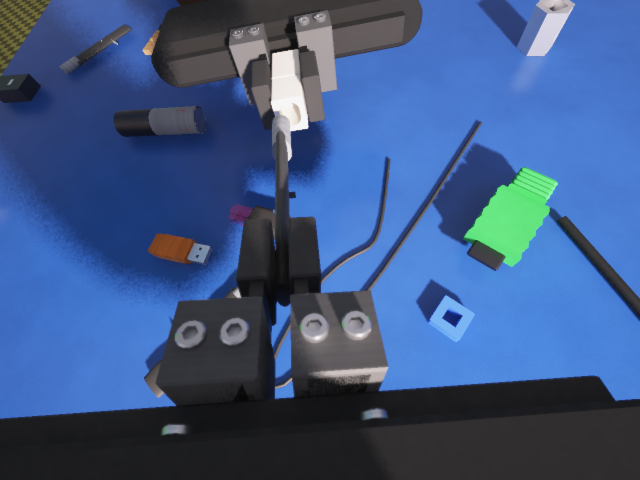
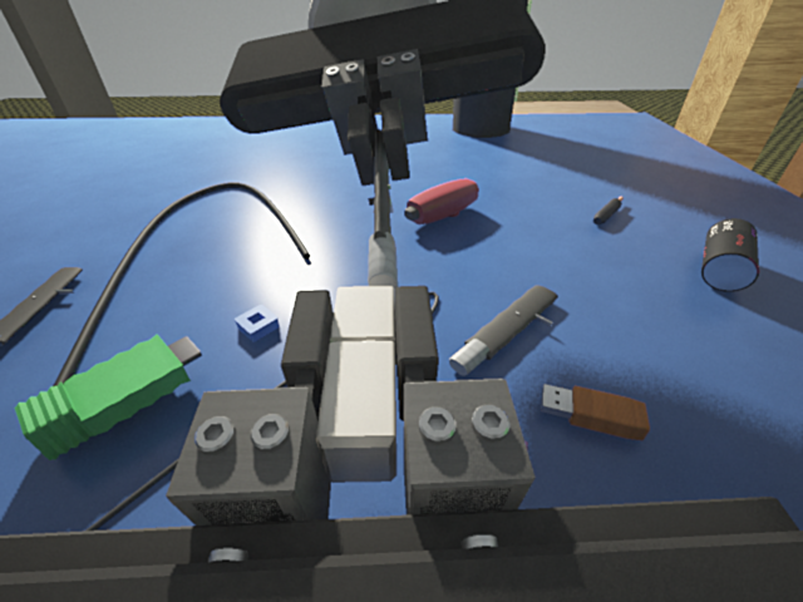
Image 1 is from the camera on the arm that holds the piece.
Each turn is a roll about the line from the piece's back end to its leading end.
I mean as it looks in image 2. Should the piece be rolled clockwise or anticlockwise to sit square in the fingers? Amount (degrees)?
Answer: 0.0 deg
